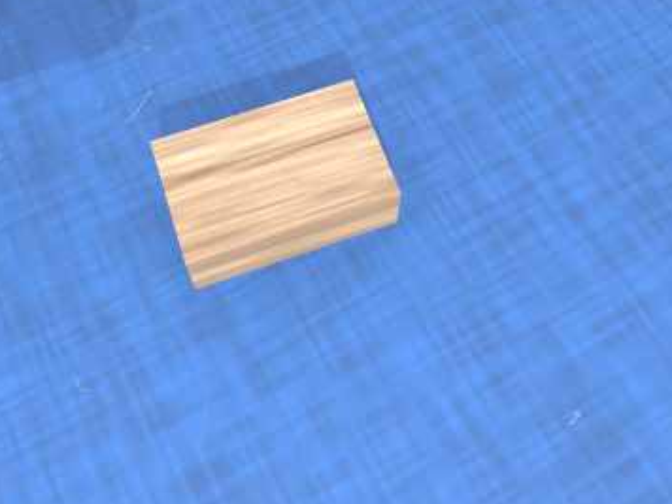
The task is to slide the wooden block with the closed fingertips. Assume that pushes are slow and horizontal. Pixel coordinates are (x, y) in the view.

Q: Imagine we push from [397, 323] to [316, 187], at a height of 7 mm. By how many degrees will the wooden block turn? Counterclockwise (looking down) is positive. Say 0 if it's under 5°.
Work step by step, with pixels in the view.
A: In the view, it goes mostly up.
The center of mass is at [275, 182].
The push's line passes right of the center of mass.
Pushing up, right of the center of mass, turns it counterclockwise.
Answer: 20
